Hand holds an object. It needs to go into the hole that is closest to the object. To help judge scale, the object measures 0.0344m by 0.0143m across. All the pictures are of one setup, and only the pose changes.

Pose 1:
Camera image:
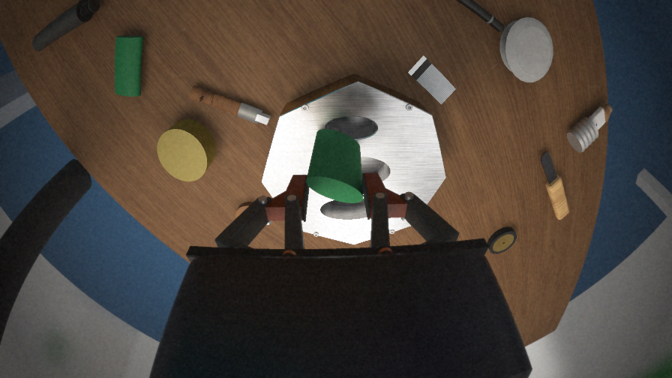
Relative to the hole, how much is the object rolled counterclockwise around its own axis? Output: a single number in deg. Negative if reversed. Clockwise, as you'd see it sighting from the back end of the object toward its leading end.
-25
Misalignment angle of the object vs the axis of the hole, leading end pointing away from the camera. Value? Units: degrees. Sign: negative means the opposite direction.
-4
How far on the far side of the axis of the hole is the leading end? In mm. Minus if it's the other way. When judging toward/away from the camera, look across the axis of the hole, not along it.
7.2
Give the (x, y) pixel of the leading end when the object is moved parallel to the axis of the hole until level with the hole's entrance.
[338, 138]

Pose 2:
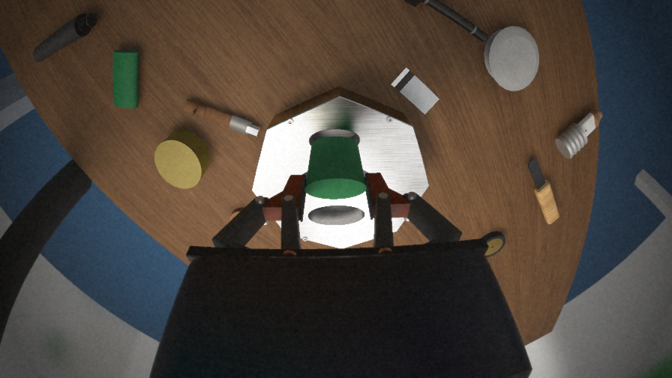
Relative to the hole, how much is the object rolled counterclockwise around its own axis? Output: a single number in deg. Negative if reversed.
0
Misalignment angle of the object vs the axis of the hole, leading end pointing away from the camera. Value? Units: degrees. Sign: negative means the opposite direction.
0
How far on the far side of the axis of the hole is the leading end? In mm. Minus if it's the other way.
0.0
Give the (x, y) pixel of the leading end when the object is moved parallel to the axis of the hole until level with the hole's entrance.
[334, 140]

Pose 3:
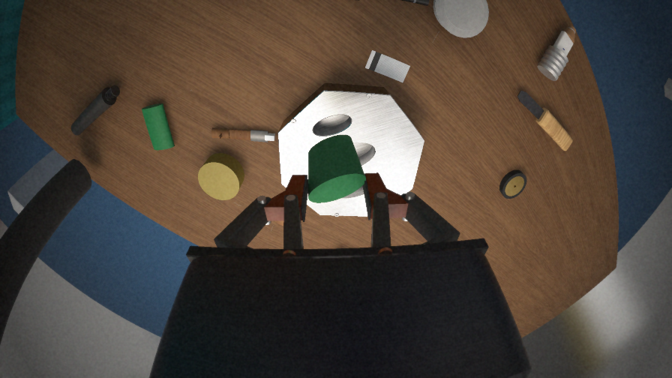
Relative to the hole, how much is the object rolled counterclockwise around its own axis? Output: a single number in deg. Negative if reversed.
3
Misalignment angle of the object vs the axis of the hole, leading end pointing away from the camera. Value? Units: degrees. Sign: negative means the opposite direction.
1
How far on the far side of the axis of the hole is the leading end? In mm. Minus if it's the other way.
-6.0
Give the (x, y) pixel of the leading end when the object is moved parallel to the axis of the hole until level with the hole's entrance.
[330, 119]
